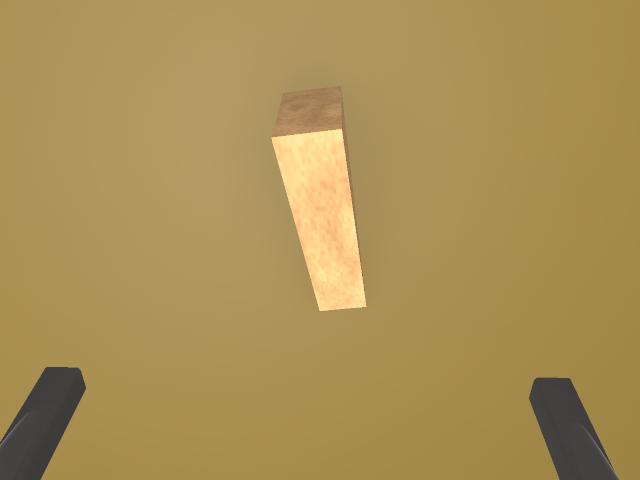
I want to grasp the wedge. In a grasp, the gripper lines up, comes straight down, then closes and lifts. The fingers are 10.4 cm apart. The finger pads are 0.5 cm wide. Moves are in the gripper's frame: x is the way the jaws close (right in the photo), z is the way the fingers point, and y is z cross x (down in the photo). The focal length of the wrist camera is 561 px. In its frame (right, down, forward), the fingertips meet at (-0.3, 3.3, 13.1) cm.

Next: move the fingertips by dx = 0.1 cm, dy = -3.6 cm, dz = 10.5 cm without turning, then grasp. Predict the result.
A finger catches its edge, and pushes it aside.

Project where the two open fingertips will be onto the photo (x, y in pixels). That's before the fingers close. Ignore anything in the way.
(177, 91) and (468, 94)

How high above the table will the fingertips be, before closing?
2.1 cm

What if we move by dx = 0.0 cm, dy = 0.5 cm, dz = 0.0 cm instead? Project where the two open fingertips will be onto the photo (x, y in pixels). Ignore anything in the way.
(88, 392) and (526, 402)

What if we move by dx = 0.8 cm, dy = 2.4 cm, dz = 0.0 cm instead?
(136, 446) and (544, 455)

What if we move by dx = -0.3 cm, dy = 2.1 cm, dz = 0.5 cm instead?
(96, 421) and (495, 430)

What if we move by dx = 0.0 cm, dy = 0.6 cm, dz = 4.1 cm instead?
(140, 293) and (486, 300)

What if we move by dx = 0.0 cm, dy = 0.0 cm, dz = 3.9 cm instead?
(134, 280) and (491, 287)

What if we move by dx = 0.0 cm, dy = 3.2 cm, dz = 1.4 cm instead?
(126, 424) and (493, 432)

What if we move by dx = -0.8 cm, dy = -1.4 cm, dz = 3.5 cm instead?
(93, 247) and (475, 254)
